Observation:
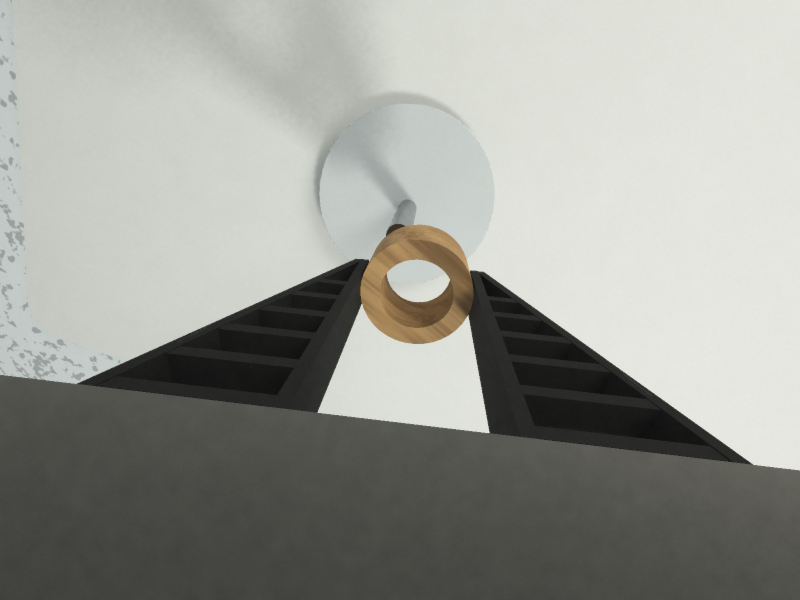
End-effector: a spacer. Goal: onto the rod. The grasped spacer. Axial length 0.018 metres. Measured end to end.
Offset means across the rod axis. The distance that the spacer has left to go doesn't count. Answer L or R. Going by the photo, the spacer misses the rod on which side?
R
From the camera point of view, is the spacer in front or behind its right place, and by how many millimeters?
Behind, 7.1 mm
